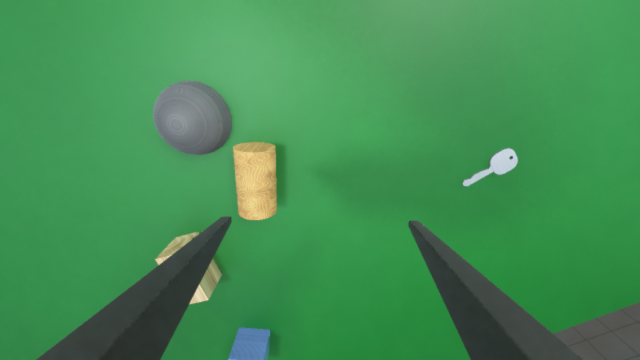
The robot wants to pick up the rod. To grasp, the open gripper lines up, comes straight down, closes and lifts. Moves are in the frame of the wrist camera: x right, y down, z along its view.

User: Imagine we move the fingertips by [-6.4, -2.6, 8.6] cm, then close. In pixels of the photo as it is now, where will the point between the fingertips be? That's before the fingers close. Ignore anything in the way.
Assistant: [251, 177]

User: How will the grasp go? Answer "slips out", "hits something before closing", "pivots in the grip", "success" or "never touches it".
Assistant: never touches it
